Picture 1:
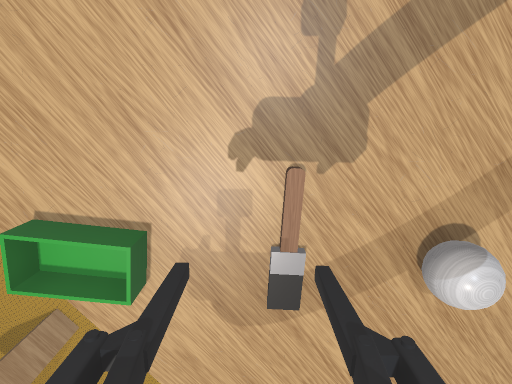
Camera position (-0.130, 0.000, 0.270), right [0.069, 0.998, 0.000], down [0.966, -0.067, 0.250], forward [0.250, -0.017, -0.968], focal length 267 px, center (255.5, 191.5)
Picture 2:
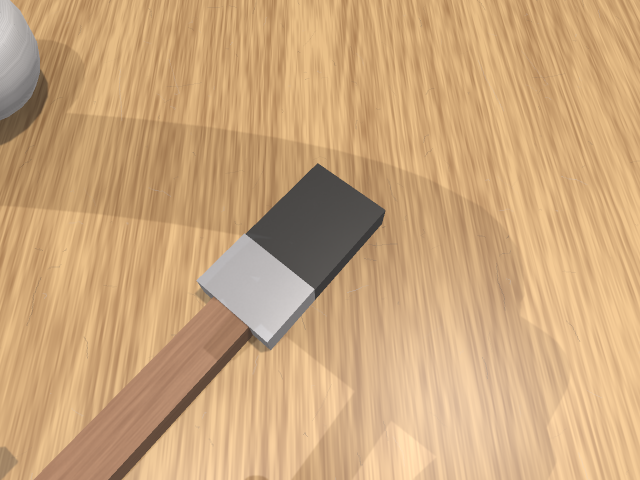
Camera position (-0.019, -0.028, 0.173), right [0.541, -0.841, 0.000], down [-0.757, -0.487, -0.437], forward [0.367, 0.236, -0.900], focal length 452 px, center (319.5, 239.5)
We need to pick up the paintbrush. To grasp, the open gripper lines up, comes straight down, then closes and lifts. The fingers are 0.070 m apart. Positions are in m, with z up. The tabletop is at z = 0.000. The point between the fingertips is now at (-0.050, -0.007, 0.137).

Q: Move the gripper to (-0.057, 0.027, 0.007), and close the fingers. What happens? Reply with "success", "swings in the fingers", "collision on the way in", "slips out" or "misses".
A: success

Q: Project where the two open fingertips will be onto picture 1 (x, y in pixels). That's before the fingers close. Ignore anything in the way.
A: (252, 194) and (321, 196)

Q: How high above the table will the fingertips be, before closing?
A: 0.007 m
